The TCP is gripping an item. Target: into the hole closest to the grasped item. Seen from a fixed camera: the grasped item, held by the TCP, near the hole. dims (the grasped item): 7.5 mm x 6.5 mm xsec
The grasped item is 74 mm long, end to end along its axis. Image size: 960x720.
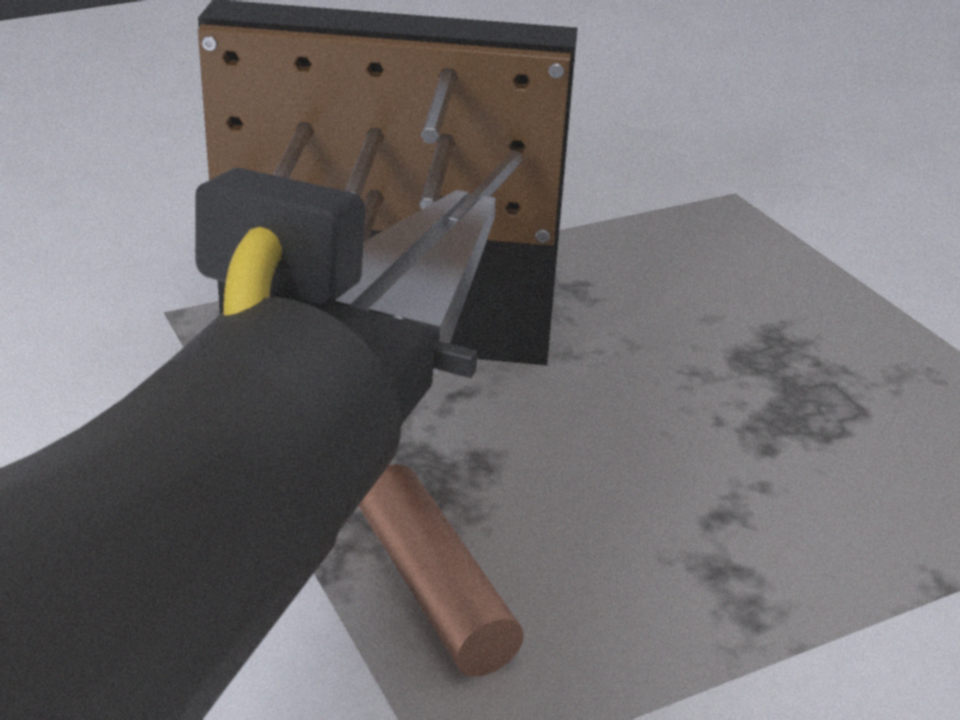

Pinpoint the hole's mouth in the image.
(517, 147)
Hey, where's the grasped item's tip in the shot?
(515, 157)
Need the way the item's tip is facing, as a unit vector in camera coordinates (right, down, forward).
[0.37, -0.49, 0.79]
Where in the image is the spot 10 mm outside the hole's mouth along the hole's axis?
(515, 156)
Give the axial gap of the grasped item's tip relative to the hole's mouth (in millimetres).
10.7
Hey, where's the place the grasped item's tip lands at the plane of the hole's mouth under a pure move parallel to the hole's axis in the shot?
(517, 147)
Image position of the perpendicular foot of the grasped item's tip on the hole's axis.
(515, 157)
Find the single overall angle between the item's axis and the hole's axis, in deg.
16
